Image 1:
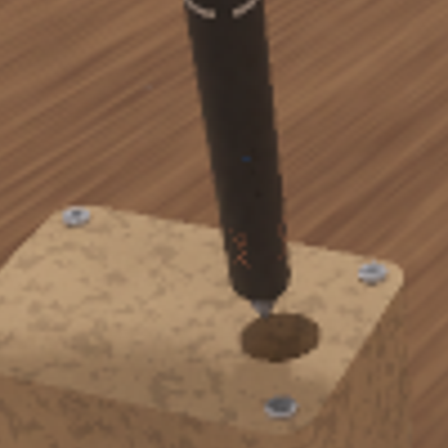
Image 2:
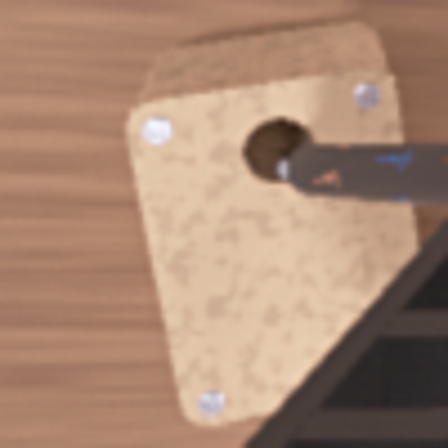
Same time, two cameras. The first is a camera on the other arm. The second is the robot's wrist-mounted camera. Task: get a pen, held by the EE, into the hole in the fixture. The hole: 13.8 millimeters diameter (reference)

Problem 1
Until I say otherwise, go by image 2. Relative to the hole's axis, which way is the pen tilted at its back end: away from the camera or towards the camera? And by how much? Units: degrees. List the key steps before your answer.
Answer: Leading end at [278, 168]
50 mm back along its center line: [401, 173]
If it were straight, that would be at [275, 274]
The difference has a component of 82.5 px towards the camera
At about 5.97 px/mm, that's 82.5 / 5.97 = 13.8 mm
Its back end leans asin(13.8 / 50) = 16° that way, so its leading end points away from the camera
Answer: towards, 16°

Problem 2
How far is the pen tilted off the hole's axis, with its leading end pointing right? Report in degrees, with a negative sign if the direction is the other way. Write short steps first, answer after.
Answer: Leading end at [278, 168]
50 mm back along its center line: [401, 173]
If it were straight, that would be at [275, 274]
The difference has a component of 124.5 px right
At about 6.59 px/mm, that's 124.5 / 6.59 = 18.9 mm
Its back end leans asin(18.9 / 50) = 22° that way, so its leading end points left
Answer: -22

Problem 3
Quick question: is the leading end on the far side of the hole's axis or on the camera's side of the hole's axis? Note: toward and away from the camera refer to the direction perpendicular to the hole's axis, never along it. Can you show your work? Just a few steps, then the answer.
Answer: Image 2: leading end at [278, 168], hole at [279, 150]
Image 1: leading end at [265, 317], hole at [279, 336]
Let g be the gap along the axis, d the offset away from image 2's camera, and s the offset to the right in image 2
s ≈ -0.2 mm
In image 2 it looks 3.4 mm out along the axis: 0.31 g + 0.95 d = 3.4
In image 1 it looks 3.3 mm out along the axis: 0.8 g + 0.36 d - 0.47 s = 3.3
Solving: g = 2.8 mm, d = 2.7 mm
Answer: far side

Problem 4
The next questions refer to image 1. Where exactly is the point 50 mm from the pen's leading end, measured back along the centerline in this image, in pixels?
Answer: [245, 161]

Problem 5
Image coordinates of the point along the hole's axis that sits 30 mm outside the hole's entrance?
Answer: [264, 182]

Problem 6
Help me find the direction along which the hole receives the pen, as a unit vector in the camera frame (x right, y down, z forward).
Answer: [0.03, 0.79, 0.61]

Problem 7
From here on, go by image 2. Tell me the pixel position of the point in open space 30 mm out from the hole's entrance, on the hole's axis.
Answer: [278, 205]

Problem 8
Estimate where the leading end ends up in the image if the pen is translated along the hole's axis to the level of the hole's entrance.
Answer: [278, 164]

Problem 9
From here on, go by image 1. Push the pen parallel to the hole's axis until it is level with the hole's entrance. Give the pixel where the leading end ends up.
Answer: [267, 331]
